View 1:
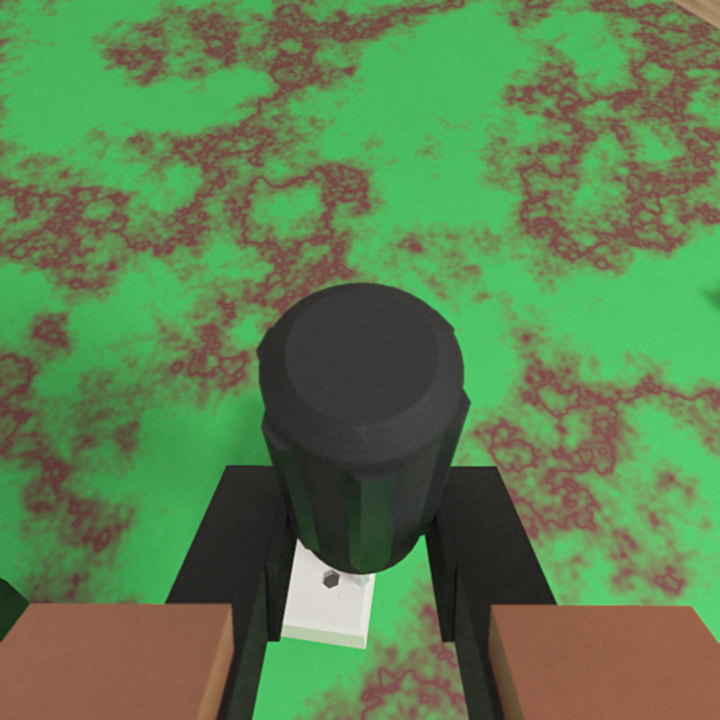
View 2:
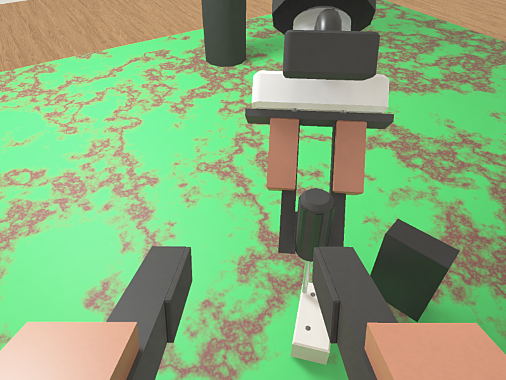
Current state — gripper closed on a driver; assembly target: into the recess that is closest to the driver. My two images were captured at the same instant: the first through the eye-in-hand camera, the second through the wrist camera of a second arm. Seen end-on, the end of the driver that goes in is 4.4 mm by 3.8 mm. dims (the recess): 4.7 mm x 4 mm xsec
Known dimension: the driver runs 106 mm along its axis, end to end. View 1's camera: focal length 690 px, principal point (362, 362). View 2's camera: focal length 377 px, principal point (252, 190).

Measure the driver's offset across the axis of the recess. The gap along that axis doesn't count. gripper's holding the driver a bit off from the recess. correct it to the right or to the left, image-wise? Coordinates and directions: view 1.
to the left
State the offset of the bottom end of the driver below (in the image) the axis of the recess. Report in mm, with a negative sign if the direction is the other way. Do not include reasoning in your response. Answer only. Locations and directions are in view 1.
0
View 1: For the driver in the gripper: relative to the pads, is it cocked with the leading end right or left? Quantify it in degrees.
0°
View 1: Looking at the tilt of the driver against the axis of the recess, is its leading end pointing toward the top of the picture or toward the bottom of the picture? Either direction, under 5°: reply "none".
none
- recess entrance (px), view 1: (330, 578)
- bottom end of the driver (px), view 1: (361, 577)
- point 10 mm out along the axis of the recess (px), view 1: (328, 568)
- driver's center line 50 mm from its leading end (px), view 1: (361, 515)
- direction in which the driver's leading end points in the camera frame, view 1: [0.00, 0.49, 0.87]
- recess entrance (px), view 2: (312, 294)
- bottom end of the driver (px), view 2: (304, 291)
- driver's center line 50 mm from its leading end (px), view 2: (309, 252)
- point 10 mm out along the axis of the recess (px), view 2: (314, 287)
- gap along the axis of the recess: 3 mm
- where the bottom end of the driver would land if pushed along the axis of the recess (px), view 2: (304, 293)
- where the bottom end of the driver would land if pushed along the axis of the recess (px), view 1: (361, 580)
